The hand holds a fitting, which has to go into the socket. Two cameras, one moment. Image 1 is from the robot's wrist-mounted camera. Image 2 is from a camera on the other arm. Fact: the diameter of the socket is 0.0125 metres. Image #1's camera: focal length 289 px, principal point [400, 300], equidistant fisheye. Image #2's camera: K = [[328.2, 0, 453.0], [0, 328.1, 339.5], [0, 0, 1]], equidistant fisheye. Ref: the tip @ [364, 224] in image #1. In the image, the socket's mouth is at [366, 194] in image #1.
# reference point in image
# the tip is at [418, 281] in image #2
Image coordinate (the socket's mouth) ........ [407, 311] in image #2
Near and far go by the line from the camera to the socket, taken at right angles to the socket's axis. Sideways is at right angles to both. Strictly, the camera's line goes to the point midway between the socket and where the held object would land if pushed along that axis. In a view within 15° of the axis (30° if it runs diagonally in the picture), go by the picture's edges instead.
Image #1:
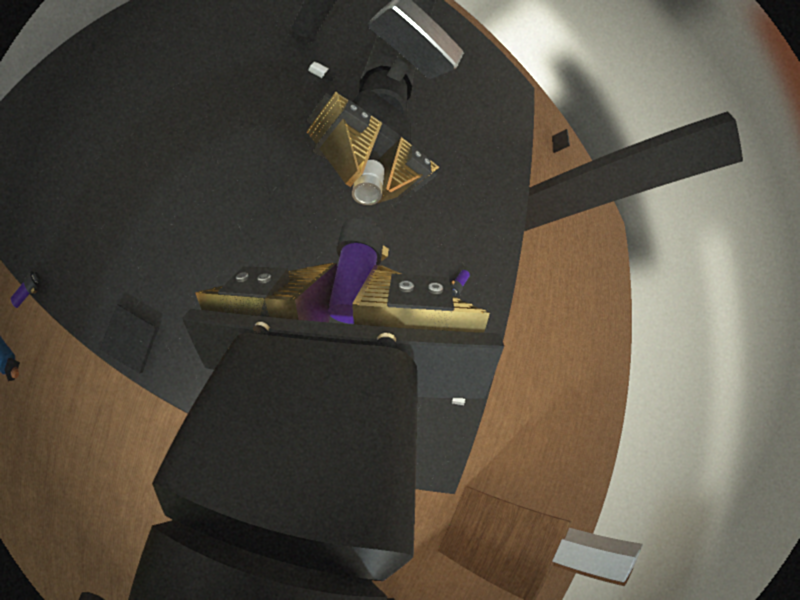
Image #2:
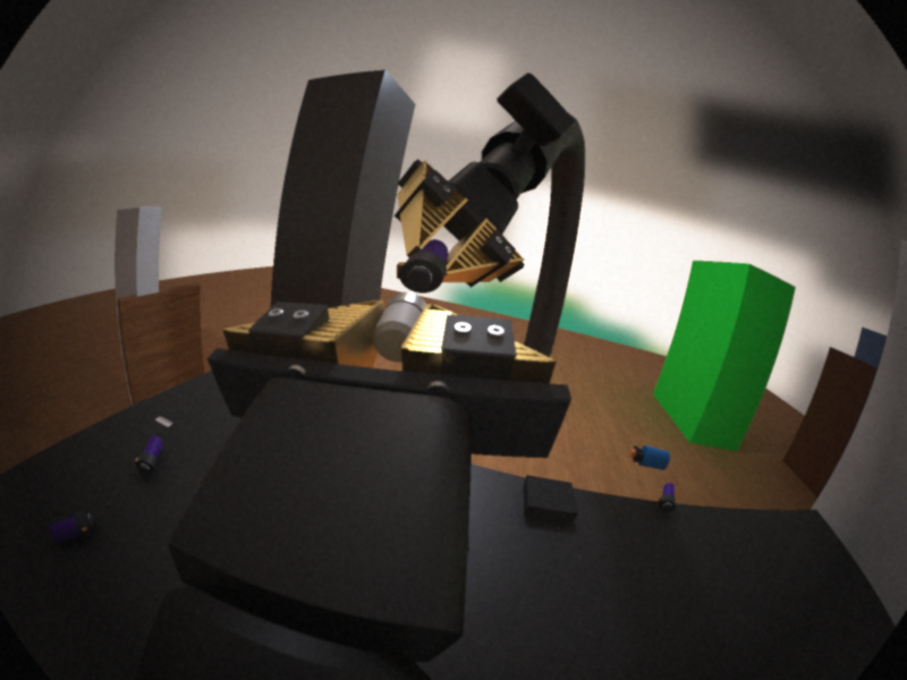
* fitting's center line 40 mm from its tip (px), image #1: [351, 297]
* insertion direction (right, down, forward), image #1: [0.02, -0.87, 0.50]
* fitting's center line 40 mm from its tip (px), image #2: [432, 256]
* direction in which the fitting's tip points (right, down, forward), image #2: [-0.11, 0.51, -0.85]
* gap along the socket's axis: 24.7 mm
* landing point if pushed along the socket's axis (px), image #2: [407, 305]
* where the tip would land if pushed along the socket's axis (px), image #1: [369, 191]
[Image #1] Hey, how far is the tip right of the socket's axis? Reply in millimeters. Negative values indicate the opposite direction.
1.2
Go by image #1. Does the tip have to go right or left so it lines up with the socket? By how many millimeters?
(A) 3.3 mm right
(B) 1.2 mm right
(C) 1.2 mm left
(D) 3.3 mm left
C
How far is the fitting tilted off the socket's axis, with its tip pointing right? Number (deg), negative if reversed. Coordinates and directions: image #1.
3
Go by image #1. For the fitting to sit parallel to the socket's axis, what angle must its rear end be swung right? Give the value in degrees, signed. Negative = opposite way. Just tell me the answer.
3
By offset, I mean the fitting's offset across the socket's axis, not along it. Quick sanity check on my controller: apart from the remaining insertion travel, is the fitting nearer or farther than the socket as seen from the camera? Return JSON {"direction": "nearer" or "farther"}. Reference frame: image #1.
{"direction": "nearer"}
